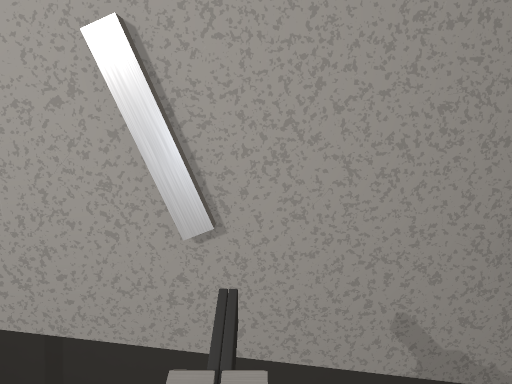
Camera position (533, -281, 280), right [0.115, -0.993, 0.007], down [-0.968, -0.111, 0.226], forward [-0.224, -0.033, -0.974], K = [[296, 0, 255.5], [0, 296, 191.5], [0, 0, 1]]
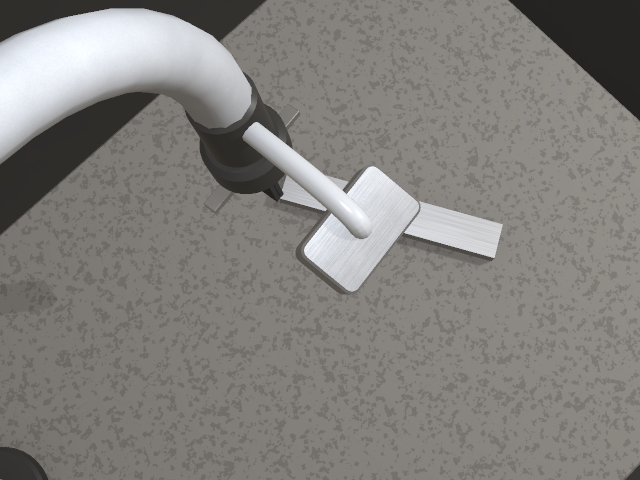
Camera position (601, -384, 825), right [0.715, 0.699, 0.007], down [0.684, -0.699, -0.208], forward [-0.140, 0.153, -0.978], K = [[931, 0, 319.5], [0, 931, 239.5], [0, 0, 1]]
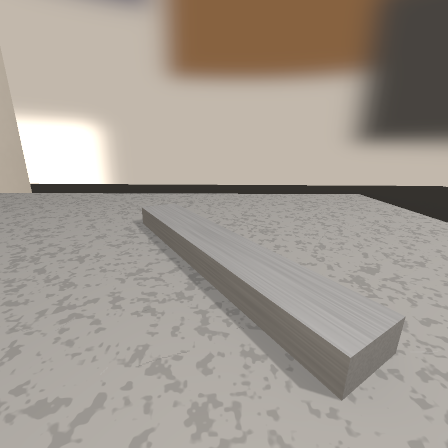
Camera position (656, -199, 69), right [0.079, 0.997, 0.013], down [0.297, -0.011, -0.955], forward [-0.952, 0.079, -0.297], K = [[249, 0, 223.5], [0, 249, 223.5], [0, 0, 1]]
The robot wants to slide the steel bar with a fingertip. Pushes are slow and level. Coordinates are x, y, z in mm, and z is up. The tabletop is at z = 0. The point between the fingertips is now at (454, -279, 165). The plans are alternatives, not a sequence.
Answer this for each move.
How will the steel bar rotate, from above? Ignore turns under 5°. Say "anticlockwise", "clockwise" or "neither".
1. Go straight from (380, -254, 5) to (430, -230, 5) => neither
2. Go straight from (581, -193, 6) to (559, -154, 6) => anticlockwise
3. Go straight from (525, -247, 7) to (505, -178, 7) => clockwise
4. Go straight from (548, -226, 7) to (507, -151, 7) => anticlockwise
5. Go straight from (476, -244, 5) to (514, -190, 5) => clockwise
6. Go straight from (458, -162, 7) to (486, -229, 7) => anticlockwise
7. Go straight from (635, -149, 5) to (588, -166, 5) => neither
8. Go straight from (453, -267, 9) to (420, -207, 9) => clockwise
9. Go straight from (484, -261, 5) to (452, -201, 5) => clockwise
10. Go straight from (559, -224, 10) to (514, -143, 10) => anticlockwise
